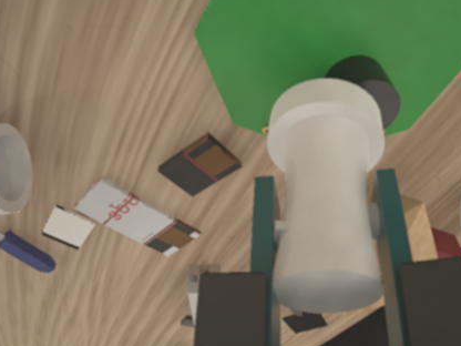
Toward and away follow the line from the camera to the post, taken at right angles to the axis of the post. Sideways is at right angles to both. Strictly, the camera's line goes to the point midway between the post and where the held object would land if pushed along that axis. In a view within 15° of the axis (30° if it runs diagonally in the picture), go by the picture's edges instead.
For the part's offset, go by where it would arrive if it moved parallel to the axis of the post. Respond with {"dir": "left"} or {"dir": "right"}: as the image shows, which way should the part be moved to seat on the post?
{"dir": "right"}
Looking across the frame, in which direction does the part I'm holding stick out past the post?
To the left.
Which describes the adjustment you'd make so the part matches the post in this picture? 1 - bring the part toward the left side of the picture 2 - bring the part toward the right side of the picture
2
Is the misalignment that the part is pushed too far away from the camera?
No
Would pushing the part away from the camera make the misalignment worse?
No
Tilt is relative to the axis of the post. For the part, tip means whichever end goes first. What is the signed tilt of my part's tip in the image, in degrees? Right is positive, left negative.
12°
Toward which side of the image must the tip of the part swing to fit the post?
Left
